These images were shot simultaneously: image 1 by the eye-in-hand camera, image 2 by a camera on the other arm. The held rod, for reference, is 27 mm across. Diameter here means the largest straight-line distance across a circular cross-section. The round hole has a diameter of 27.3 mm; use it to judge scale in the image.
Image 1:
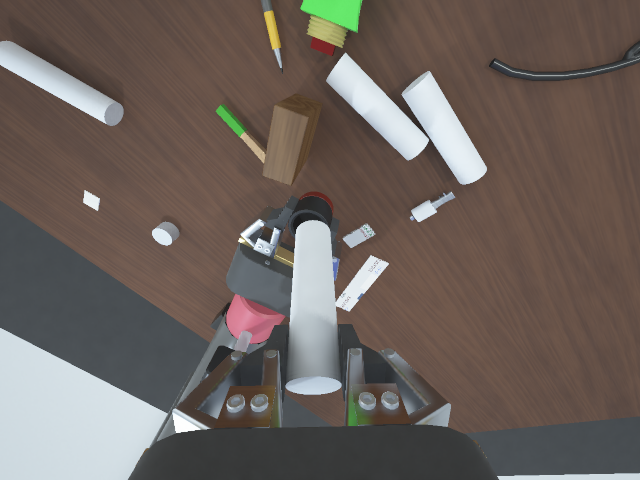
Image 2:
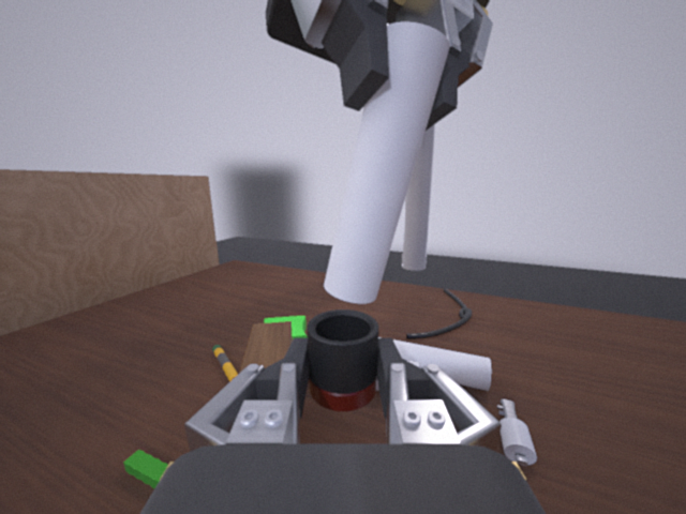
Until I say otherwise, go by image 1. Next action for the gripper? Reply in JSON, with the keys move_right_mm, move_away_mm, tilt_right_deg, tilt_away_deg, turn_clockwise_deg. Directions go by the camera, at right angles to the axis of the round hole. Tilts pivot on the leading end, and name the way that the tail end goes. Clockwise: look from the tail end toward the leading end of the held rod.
{"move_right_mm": -5.1, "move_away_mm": 7.1, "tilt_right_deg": -12, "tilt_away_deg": -6, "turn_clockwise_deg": 0}
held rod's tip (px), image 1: (313, 233)
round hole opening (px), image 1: (308, 228)
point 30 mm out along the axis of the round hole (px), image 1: (300, 249)
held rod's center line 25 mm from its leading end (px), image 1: (313, 257)
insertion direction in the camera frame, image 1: [0.15, -0.57, 0.80]
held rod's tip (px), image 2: (350, 290)
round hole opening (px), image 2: (342, 324)
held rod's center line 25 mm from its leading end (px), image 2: (362, 243)
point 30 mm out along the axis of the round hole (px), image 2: (342, 266)
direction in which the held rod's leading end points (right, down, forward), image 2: [-0.22, 0.93, 0.30]
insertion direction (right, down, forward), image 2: [0.00, 0.97, 0.25]
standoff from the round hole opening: 15.0 mm
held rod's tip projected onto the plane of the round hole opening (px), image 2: (350, 317)
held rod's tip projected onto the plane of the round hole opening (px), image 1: (316, 223)
